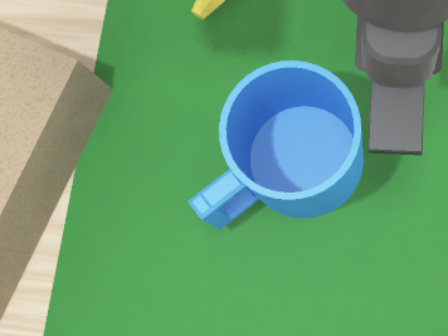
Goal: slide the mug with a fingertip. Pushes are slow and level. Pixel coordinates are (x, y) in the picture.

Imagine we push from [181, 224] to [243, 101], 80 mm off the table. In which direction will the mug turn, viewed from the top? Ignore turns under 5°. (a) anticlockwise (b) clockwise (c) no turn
b
